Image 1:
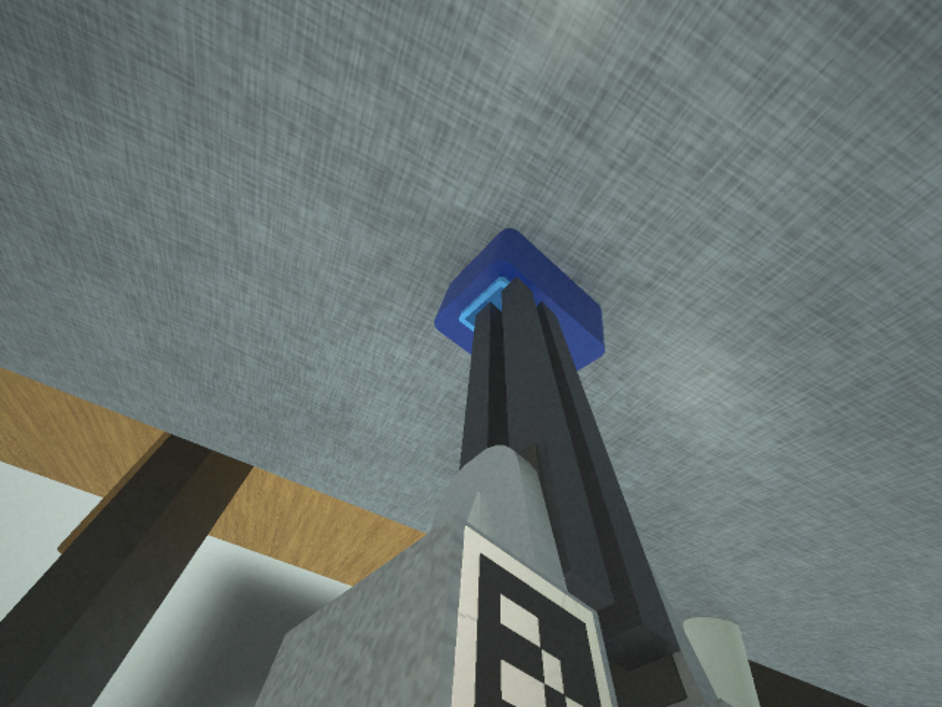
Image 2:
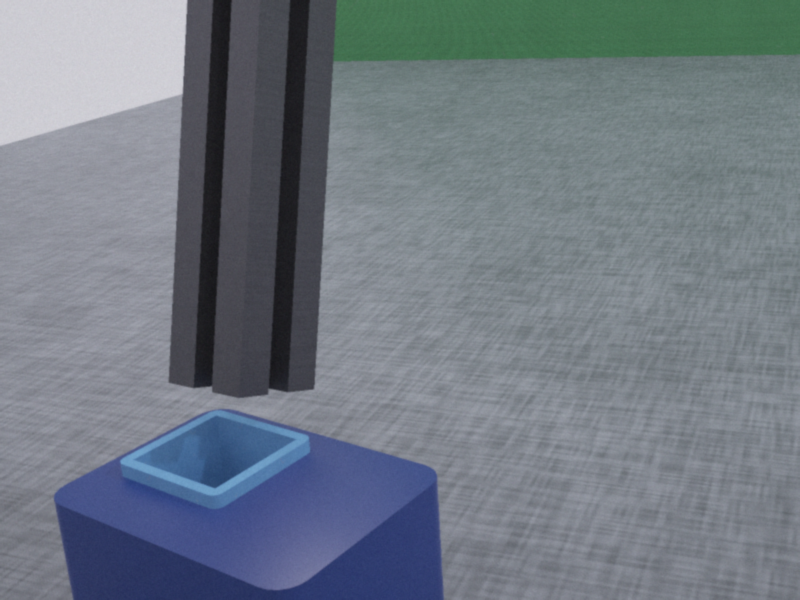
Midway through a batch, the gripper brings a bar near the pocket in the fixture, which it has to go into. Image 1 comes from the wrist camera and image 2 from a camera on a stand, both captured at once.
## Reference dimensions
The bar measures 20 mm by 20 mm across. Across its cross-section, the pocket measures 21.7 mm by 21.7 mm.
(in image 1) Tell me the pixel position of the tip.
[515, 315]
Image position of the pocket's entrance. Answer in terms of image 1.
[503, 320]
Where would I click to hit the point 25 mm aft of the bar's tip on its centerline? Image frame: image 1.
[519, 347]
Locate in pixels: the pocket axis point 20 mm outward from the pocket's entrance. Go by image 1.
[495, 355]
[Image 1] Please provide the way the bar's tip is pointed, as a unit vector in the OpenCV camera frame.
[0.05, -0.46, 0.88]
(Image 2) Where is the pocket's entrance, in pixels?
[215, 449]
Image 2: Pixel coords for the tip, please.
[242, 386]
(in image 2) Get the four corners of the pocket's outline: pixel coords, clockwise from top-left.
[133, 459], [216, 415], [296, 439], [215, 488]
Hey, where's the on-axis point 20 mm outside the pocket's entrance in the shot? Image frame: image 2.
[202, 351]
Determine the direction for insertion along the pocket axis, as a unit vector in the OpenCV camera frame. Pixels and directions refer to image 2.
[0.06, 0.94, 0.33]
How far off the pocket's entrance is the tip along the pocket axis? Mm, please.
8 mm
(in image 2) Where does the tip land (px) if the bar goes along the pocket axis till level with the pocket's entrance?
[246, 425]
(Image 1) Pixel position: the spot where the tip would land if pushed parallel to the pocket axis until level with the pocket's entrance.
[518, 301]
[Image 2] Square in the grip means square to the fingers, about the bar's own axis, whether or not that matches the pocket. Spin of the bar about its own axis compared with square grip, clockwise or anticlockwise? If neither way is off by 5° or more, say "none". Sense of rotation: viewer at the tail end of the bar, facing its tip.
none
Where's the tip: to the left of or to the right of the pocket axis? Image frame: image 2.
Right
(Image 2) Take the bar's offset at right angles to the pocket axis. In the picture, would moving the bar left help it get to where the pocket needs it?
Yes
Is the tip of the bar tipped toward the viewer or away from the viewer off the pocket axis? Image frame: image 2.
Toward
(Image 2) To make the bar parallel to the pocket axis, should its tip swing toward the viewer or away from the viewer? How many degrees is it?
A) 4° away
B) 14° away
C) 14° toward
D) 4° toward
B
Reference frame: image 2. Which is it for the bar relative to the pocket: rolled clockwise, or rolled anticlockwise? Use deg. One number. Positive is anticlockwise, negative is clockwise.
-3
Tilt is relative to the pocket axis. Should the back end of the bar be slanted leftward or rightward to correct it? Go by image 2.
It should be slanted leftward.
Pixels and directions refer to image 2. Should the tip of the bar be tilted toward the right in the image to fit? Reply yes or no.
yes
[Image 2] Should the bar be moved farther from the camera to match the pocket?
No
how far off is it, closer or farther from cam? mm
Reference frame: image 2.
farther, 9 mm
